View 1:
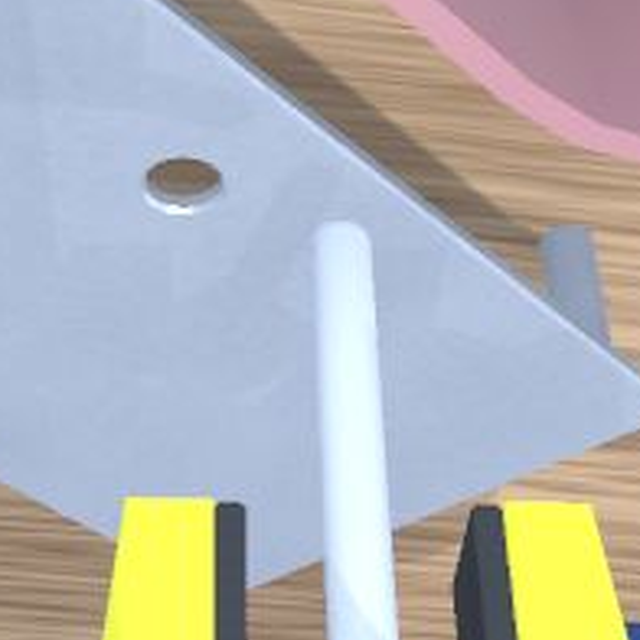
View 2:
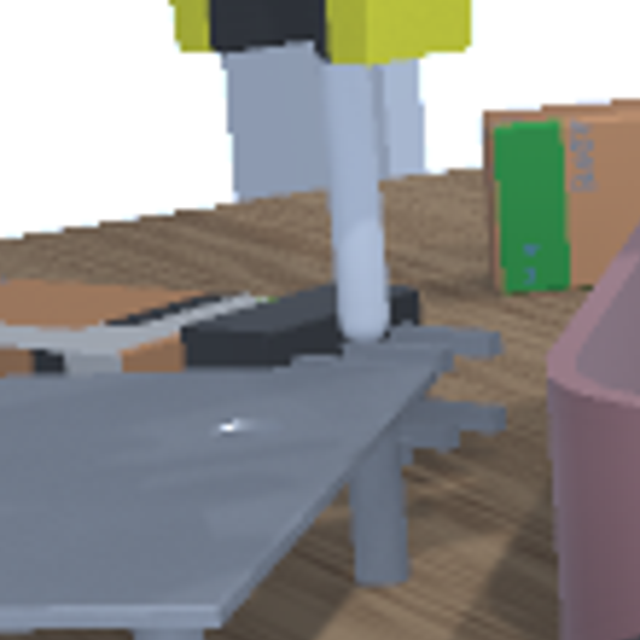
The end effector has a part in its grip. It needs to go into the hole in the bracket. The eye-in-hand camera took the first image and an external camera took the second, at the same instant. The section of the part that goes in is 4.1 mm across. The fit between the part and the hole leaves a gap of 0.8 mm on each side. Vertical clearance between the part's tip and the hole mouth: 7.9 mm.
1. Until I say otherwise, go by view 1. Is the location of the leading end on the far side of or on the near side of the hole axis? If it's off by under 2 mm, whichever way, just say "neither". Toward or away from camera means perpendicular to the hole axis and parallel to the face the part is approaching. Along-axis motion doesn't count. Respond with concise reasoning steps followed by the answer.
View 1: leading end at (339, 224), hole at (183, 186)
View 2: leading end at (366, 341), hole at (246, 430)
Let g be the gap along the axis, d the offset away from view 1's camera, and s the offset to the right in view 1
s ≈ 11.2 mm
In view 1 it looks 2.4 mm out along the axis: 0.76 g + 0.64 d - 0.04 s = 2.4
In view 2 it looks 6.3 mm out along the axis: 0.98 g - 0.12 d - 0.18 s = 6.3
Solving: g = 7.9 mm, d = -4.9 mm
So: near side
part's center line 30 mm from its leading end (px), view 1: (362, 619)
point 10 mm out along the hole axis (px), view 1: (181, 293)
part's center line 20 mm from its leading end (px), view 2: (346, 95)
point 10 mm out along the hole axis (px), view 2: (235, 313)
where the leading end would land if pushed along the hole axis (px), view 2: (373, 435)
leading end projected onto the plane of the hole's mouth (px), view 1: (334, 139)
